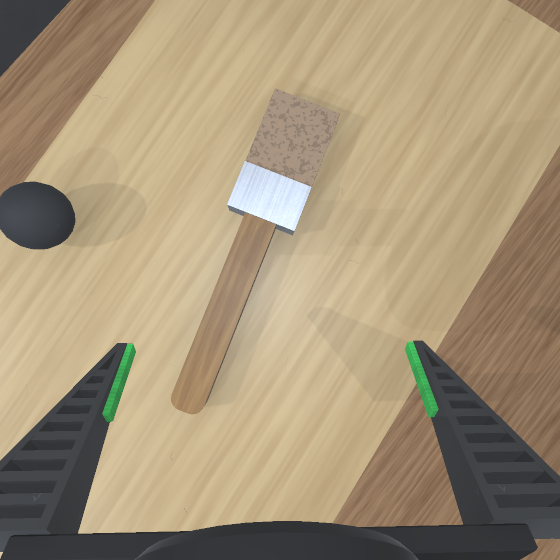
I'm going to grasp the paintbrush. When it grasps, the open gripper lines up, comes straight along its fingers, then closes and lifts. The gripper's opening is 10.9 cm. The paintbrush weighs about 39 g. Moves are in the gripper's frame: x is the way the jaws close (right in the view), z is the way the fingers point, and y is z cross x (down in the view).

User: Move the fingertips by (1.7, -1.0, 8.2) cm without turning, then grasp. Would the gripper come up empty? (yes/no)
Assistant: no

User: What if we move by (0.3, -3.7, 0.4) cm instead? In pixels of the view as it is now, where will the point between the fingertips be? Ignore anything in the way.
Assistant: (281, 268)

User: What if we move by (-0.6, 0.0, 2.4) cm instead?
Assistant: (258, 303)
